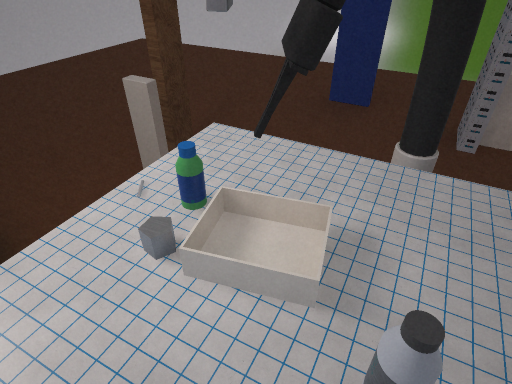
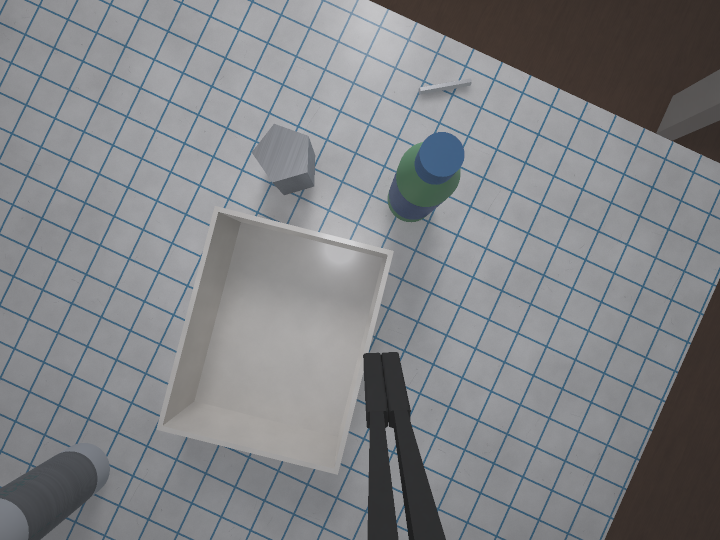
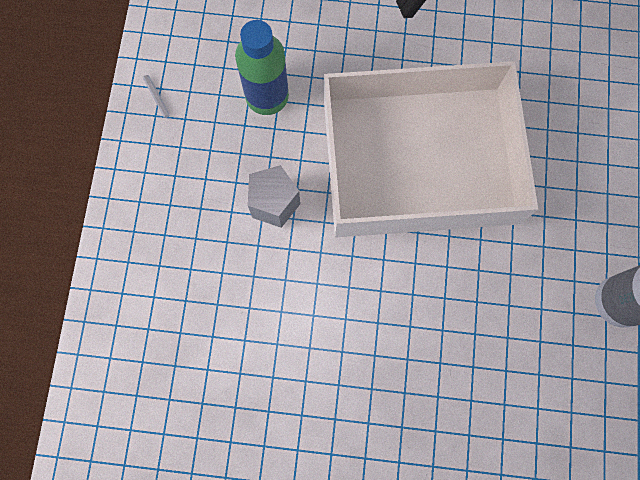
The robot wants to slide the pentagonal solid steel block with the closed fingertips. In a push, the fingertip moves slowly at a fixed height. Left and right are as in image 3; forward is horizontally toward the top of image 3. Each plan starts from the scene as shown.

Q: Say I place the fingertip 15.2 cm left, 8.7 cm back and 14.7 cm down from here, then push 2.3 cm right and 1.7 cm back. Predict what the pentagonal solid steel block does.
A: It slides along with almost no turn.

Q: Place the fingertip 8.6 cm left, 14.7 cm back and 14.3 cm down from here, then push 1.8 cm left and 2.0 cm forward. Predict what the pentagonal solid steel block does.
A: It slides along with almost no turn.

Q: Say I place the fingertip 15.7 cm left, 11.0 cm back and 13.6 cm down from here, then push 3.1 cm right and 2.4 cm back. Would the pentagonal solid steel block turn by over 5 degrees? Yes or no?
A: Yes

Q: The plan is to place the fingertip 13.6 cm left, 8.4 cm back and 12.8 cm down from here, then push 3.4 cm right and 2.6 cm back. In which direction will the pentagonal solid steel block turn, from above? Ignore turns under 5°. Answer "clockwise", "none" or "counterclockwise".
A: clockwise

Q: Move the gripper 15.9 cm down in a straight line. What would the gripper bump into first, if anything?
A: The tray

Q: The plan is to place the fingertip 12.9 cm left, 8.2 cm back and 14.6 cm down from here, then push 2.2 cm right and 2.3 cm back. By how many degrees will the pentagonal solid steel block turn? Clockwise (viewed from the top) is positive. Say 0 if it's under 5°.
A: 20
